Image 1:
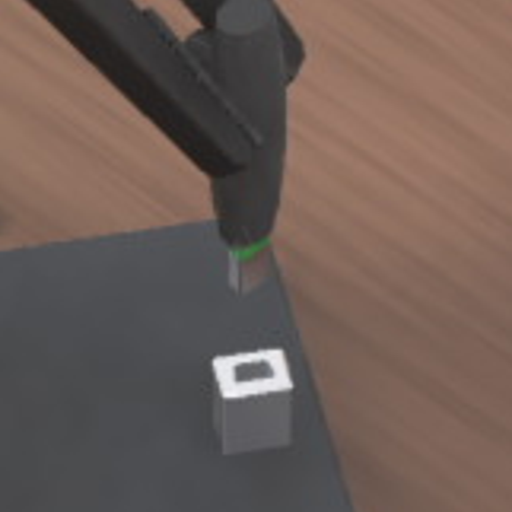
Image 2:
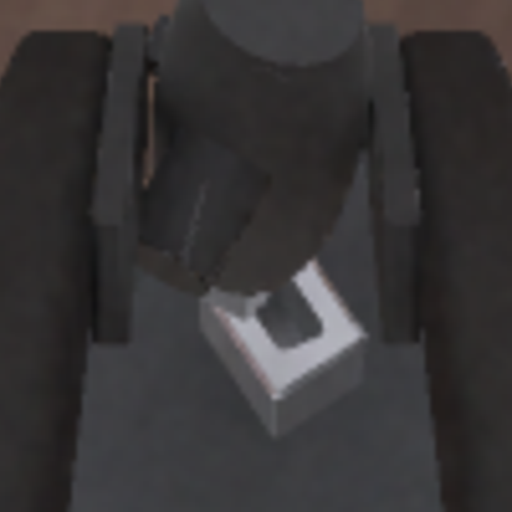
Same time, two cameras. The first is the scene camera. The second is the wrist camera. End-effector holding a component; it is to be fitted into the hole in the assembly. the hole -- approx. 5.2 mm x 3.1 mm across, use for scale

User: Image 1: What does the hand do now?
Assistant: Tilt the component's top 3 deg further from the camera, pivoting on its bottom. Twist it 28 deg clockwise, as seen from its top. Shift the component 1 mm to the right and 4 mm nearer to the camera. Then slide it straight in.
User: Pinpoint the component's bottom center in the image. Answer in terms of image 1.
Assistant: (248, 280)
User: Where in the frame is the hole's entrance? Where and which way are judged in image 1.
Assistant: (252, 371)
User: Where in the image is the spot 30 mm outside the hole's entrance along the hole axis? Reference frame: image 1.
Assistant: (256, 195)
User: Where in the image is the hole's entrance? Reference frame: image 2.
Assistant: (281, 308)
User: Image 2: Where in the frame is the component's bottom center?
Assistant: (226, 287)
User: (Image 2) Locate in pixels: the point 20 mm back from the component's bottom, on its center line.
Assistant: (246, 180)
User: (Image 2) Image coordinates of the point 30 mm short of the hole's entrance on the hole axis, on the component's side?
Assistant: (285, 154)
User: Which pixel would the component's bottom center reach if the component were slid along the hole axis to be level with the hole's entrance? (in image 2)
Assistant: (228, 341)
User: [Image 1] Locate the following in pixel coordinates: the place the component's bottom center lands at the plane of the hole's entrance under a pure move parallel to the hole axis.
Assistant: (247, 349)
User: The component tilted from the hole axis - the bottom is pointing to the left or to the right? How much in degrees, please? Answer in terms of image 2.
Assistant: 3 deg left
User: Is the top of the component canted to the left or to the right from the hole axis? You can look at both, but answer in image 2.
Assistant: Right
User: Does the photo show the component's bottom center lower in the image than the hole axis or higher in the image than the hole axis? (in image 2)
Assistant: Lower
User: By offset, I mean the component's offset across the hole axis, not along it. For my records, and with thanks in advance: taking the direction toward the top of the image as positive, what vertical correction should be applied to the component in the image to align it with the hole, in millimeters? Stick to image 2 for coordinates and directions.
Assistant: +2 mm
